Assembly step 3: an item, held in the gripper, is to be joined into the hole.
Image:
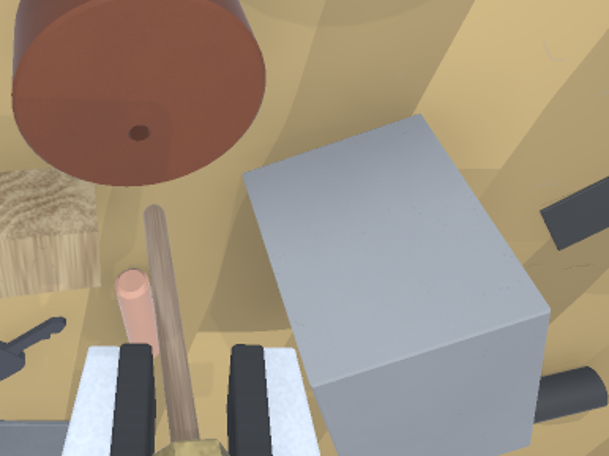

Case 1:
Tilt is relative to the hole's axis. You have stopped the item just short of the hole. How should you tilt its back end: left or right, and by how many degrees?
Right, 2°
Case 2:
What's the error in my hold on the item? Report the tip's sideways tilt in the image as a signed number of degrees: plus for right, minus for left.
2°
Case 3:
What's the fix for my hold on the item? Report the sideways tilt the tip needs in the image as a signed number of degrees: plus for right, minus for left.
-2°
